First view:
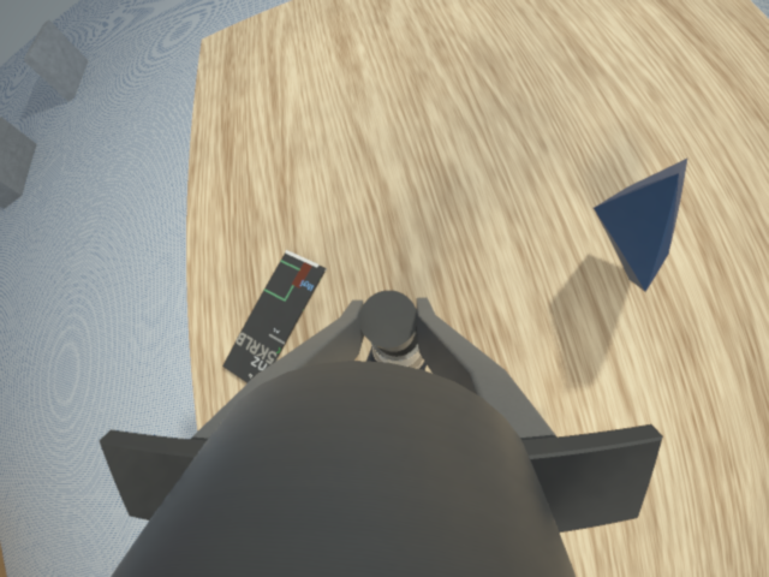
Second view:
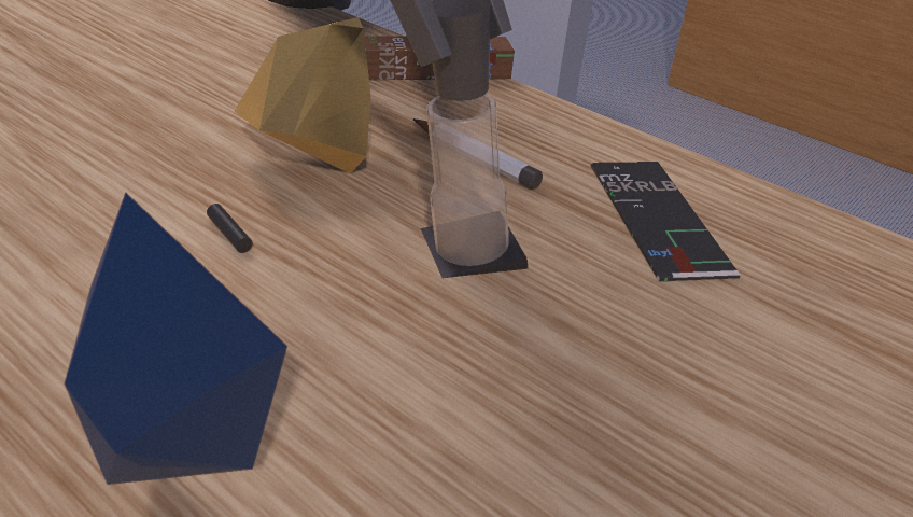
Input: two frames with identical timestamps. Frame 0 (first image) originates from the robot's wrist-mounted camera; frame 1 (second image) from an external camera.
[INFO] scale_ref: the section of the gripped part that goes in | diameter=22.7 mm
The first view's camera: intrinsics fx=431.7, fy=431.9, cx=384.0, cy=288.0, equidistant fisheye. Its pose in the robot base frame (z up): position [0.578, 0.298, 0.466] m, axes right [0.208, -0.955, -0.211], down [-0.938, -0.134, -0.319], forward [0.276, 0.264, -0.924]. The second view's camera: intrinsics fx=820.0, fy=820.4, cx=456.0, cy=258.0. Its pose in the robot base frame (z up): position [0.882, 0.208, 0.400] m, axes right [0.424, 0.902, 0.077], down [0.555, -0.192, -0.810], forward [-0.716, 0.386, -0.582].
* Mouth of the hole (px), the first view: (396, 333)
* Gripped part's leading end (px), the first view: (393, 331)
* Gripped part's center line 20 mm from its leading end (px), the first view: (390, 324)
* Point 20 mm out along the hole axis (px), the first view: (395, 326)
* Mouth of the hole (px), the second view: (461, 105)
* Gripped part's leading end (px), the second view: (463, 89)
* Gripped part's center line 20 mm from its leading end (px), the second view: (459, 40)
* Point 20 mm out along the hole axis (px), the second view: (457, 57)
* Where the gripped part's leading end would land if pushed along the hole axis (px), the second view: (464, 104)
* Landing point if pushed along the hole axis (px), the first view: (394, 333)

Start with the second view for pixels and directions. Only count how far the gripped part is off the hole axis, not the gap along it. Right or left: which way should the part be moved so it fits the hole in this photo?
left

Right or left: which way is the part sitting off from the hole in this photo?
right

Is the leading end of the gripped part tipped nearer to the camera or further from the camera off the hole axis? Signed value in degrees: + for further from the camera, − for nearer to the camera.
-2

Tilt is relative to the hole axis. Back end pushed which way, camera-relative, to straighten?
Toward the camera.

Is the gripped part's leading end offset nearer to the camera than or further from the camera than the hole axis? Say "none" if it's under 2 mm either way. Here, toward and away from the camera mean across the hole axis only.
none

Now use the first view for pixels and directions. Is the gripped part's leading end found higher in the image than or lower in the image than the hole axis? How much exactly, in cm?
0.0 cm
